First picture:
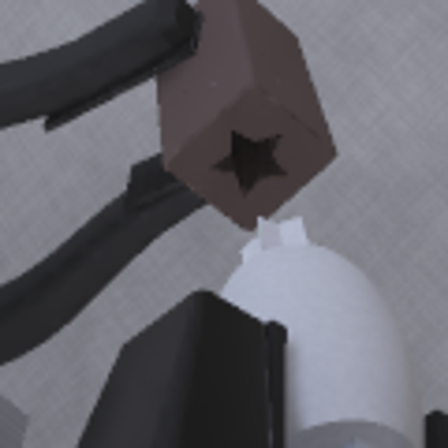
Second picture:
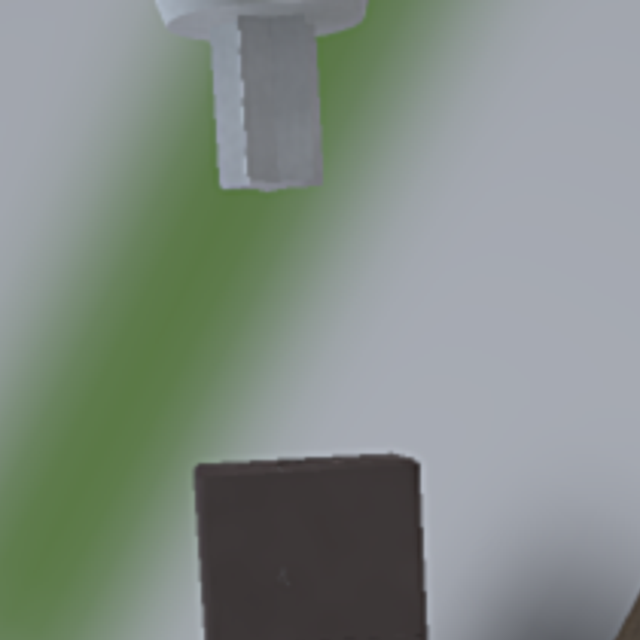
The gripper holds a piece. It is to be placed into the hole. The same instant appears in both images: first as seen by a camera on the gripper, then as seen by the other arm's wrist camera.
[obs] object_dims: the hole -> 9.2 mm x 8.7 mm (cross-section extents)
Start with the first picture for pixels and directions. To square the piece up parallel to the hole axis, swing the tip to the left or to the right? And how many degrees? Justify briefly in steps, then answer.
Tip at [276, 239]
30 mm back along its center line: [323, 431]
If it were straight, that would be at [323, 431]
The difference has a component of 0.0 px to the right
At about 11.96 px/mm, that's 0.0 / 11.96 = 0.0 mm
Its rear end leans asin(0.0 / 30) = 0° that way
Answer: 0°
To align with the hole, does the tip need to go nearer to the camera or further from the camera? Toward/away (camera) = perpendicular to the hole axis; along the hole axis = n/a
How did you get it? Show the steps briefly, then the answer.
The first picture: tip at [276, 239], hole at [251, 161]
The second picture: tip at [274, 185], hole at [301, 461]
Let g be the gap along the axis, d the offset away from the first picture's camera, and s the offset to the right in the first picture
s ≈ 0.8 mm
In the first picture it looks 8.7 mm out along the axis: 0.52 g + 0.85 d = 8.7
In the second picture it looks 18.9 mm out along the axis: 1.0 g - 0.02 d + 0.03 s = 18.9
Solving: g = 18.9 mm, d = -1.3 mm
Answer: Further
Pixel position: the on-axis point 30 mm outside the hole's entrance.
[285, 314]
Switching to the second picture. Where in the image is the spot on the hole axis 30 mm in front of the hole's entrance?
[275, 13]
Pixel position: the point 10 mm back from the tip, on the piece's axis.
[265, 34]
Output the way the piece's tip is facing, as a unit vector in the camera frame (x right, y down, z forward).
[0.05, 0.98, 0.17]
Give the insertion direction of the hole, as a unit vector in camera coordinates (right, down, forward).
[0.05, 0.98, 0.17]
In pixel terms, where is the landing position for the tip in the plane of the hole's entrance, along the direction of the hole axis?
[290, 461]
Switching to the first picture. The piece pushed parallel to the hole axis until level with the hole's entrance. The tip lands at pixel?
[255, 150]
